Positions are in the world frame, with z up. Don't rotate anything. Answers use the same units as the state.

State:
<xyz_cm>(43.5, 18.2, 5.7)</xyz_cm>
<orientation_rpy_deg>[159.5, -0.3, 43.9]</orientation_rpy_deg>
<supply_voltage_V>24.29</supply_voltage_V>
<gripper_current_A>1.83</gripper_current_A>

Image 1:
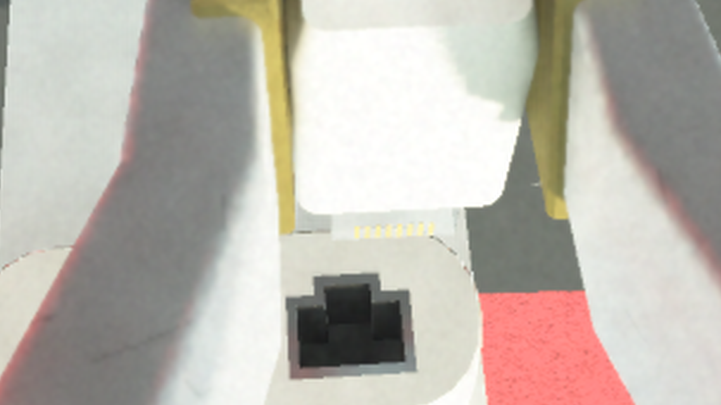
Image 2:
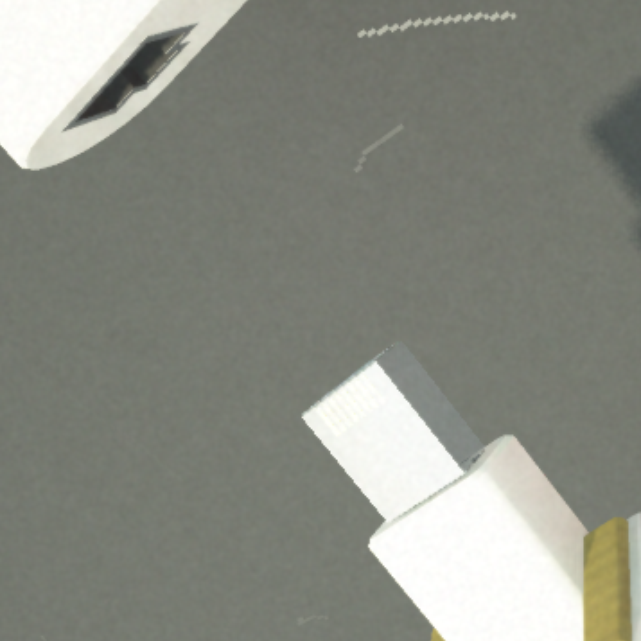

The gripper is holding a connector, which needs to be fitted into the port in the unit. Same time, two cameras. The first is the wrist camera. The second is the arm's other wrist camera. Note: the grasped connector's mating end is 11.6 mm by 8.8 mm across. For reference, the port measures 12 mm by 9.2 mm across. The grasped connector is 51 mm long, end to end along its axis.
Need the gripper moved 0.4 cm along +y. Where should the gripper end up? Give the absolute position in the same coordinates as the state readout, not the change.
(43.5, 18.6, 5.7)
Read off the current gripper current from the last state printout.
1.83 A
